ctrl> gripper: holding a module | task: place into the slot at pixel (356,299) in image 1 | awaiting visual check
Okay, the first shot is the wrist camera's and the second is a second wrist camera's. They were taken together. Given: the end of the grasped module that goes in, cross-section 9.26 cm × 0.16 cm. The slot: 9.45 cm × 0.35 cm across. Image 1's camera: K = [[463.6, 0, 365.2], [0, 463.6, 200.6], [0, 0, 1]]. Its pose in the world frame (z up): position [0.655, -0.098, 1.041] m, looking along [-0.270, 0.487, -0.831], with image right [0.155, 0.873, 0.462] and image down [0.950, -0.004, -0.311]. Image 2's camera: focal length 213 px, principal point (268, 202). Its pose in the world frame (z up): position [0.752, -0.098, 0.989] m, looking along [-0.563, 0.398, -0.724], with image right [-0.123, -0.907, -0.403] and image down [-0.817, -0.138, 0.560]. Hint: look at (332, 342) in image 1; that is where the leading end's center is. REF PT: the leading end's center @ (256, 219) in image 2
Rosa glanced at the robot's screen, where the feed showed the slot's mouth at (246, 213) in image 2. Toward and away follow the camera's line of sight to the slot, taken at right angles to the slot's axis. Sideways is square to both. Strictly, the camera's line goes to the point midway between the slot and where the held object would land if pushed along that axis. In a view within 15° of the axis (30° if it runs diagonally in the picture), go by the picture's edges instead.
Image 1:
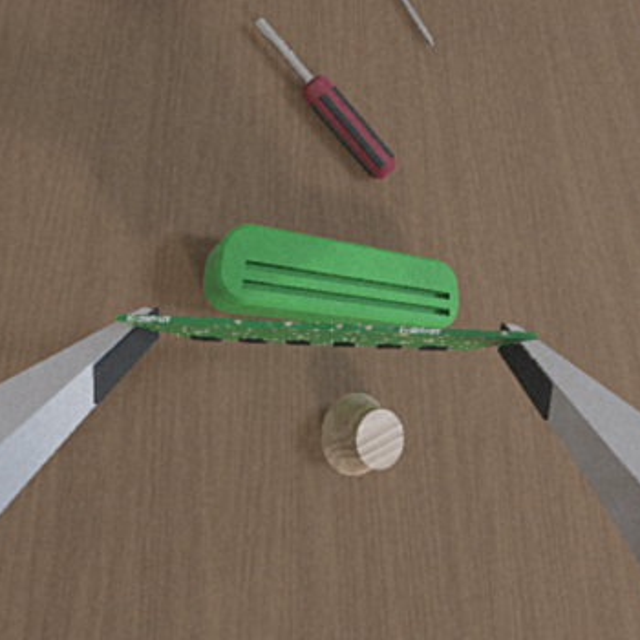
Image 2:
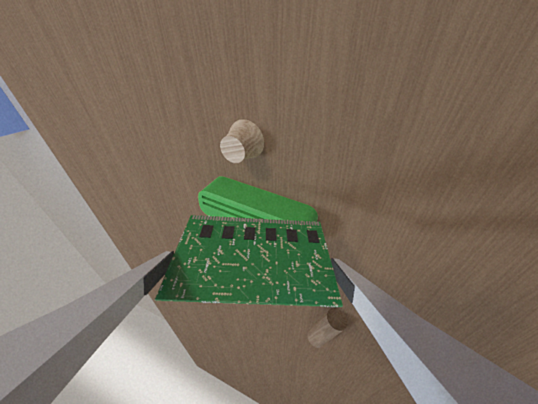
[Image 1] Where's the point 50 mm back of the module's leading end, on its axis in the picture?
(331, 330)
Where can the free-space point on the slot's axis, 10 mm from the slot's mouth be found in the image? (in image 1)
(368, 296)
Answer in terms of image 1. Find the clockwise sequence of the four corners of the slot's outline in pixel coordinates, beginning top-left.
(244, 279), (448, 308), (448, 316), (243, 288)
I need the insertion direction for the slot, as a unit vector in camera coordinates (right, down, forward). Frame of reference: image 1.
[-0.46, 0.31, 0.83]
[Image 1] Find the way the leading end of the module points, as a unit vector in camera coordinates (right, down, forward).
[-0.06, 0.34, 0.94]
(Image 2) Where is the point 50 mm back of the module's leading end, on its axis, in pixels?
(252, 283)
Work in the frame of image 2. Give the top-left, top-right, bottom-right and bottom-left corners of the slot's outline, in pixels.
(202, 195), (298, 231), (297, 234), (202, 198)
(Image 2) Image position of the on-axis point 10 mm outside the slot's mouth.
(241, 220)
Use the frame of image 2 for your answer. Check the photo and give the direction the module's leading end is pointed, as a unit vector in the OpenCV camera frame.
[0.00, -0.62, 0.78]
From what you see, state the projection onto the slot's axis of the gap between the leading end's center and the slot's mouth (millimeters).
20.4 mm
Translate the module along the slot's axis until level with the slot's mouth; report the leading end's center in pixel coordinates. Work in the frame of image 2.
(267, 203)
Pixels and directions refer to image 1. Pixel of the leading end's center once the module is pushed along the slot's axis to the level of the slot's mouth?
(310, 345)
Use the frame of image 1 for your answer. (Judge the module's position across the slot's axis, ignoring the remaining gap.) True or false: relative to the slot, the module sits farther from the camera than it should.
False
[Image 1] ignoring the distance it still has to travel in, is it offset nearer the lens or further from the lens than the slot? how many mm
nearer the lens, 23.4 mm
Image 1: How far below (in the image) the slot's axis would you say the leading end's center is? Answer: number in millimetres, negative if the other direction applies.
+13.3
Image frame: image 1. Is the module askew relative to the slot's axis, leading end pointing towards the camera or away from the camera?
Away
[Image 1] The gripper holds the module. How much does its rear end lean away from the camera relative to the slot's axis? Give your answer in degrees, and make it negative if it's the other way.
-23
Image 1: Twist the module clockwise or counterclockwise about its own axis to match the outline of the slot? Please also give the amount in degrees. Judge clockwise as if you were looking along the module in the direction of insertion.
Clockwise, 1 degree
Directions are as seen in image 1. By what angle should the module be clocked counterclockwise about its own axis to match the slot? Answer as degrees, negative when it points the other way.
-1
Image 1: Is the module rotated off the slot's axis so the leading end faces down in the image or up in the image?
Down
